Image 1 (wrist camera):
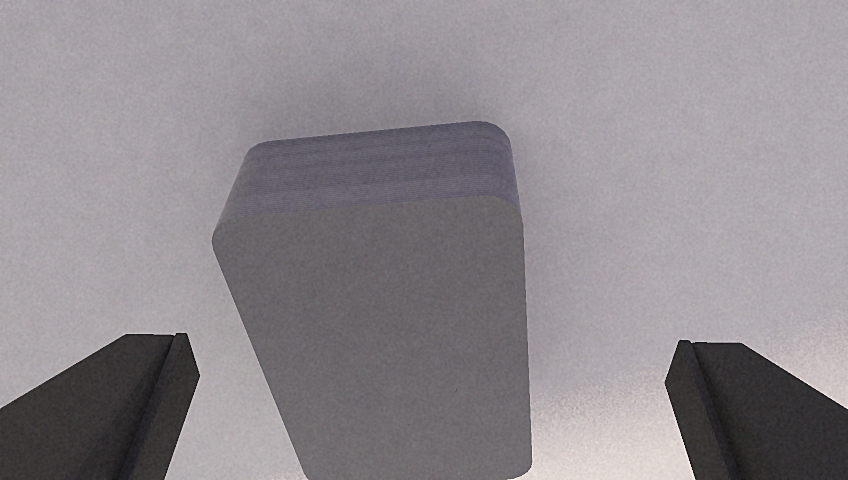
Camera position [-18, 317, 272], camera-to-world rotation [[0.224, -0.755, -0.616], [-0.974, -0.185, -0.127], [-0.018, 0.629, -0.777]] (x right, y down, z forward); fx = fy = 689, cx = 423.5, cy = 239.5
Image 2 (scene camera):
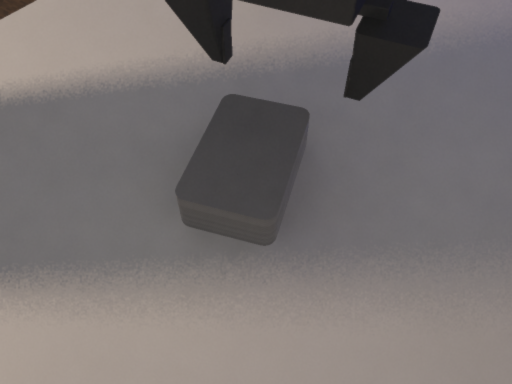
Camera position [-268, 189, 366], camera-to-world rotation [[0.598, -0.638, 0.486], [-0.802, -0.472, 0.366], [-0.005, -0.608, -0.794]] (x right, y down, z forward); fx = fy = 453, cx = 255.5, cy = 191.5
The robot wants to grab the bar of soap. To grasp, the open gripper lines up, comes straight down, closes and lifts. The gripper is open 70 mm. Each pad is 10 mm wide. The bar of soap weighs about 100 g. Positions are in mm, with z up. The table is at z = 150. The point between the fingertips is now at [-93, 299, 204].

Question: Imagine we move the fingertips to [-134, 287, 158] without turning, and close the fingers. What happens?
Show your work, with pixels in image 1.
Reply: Open fingertips: [296, 329] and [591, 333]
Their height above the table: 8 mm
Way in: a finger hits the bar of soap at [274, 372].
Answer: A finger hits the bar of soap on the way in.

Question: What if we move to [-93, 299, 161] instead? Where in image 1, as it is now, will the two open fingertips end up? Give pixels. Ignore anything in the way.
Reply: [255, 188] and [613, 192]

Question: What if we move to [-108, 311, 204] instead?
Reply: [121, 404] and [562, 411]

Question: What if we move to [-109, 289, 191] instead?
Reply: [274, 368] and [669, 374]
